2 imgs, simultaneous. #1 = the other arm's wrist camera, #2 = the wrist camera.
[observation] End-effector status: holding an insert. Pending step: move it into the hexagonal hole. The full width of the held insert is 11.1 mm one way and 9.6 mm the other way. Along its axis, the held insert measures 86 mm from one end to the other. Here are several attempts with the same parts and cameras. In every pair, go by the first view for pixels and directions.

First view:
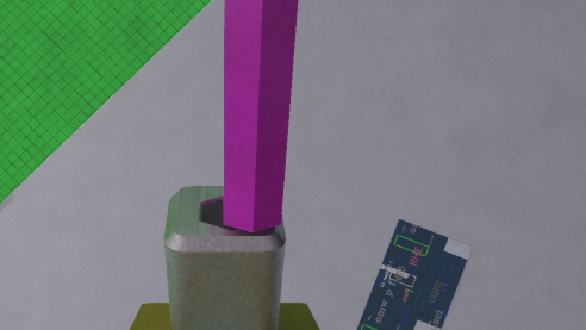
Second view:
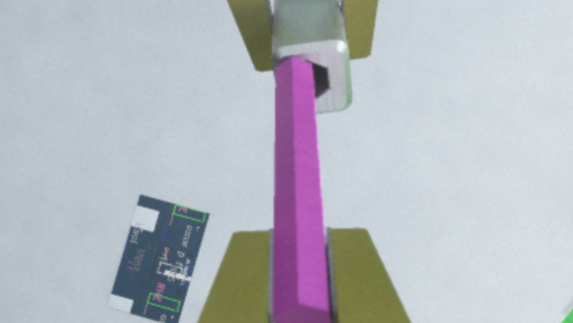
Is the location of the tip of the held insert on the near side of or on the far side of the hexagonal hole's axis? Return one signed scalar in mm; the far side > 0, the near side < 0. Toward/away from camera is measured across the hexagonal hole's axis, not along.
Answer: -2.3
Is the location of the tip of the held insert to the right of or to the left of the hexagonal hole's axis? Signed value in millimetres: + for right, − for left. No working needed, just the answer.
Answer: +3.6
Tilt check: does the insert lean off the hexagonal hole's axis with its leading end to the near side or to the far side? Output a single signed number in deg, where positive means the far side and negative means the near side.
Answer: -3
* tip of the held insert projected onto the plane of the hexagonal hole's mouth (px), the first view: [251, 218]

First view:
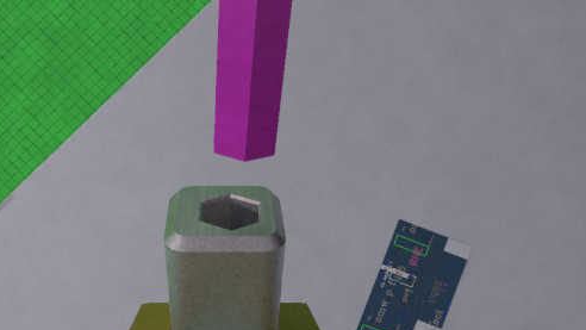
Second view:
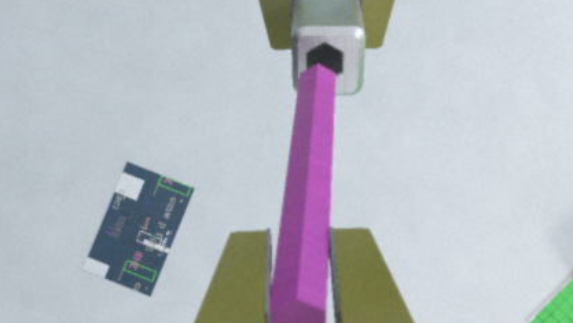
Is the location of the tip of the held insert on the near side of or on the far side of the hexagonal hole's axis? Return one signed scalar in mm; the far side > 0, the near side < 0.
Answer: +0.1
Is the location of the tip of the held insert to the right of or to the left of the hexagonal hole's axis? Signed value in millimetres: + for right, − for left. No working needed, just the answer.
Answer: +1.9
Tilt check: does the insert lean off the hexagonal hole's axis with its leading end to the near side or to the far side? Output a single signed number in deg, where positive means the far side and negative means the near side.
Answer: 0
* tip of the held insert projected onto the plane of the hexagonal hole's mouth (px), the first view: [241, 211]
